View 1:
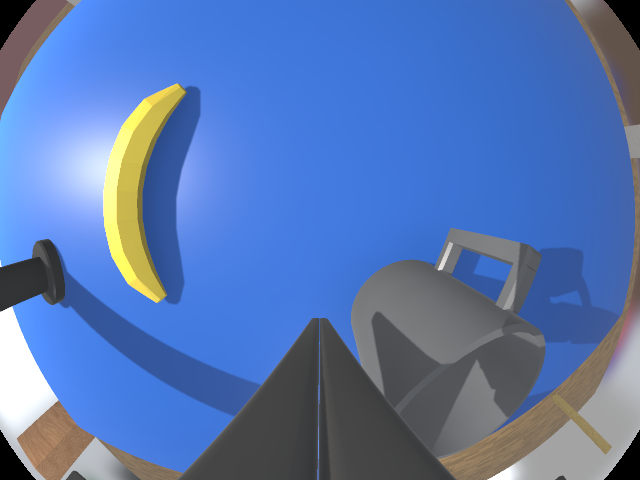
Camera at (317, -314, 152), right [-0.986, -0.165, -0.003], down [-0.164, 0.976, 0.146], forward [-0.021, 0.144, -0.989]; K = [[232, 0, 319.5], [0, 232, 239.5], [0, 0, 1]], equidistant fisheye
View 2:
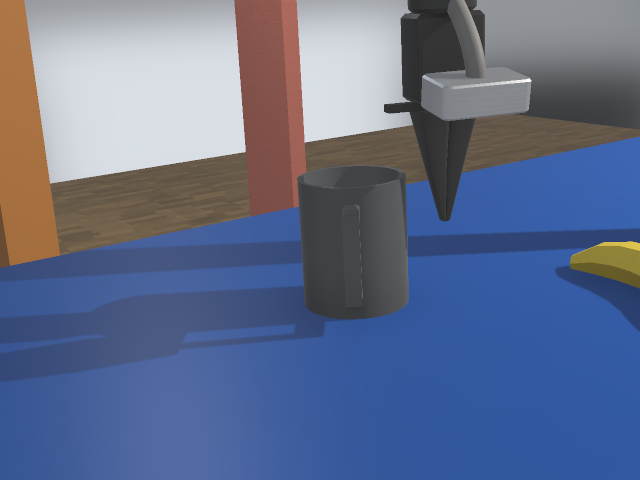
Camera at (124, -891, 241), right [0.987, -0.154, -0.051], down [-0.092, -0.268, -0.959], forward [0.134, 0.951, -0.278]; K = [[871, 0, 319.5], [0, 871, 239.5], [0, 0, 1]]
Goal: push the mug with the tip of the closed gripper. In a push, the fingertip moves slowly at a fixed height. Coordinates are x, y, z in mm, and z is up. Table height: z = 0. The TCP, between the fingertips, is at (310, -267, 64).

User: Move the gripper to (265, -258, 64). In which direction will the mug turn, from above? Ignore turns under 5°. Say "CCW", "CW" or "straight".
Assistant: straight

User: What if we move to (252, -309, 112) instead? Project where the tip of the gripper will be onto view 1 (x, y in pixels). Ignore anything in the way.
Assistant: (547, 276)

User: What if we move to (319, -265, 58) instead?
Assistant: (298, 315)

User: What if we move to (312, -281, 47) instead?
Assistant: (319, 278)

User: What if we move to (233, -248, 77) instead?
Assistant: (466, 375)

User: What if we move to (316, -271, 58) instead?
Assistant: (307, 304)

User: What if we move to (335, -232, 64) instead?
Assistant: (256, 372)

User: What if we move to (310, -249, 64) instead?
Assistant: (313, 355)
